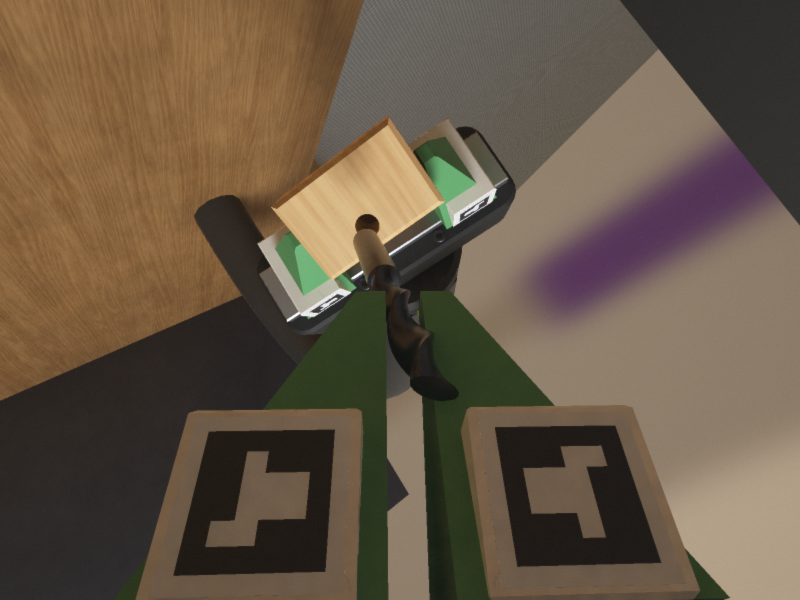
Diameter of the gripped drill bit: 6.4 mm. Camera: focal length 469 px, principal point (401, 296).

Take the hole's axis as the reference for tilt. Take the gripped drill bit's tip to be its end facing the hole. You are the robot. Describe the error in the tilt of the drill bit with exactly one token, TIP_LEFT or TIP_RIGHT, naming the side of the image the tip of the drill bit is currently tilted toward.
TIP_LEFT
